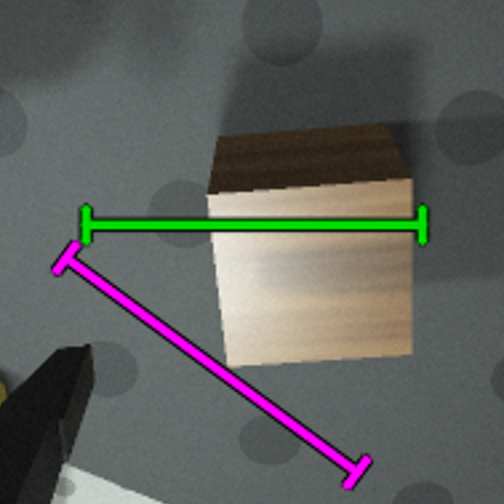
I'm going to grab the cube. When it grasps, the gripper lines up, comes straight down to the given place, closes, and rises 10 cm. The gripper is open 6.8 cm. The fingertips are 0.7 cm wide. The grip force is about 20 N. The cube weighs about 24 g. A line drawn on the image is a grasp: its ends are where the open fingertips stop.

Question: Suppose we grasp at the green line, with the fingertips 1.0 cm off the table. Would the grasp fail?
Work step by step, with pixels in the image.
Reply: Open fingertips: [86, 224] and [422, 224]
Way in: clear.
The fingers overlap it by 2.5 cm from their tips.
Width at the pads: 3.4 cm
Once gripped, the pads press on it head-on.
Weight: about 24 g
Center of mass: [309, 239], 0.0 cm horizontally from the middle of where it's gripped
The pads can hold that.
Answer: No.
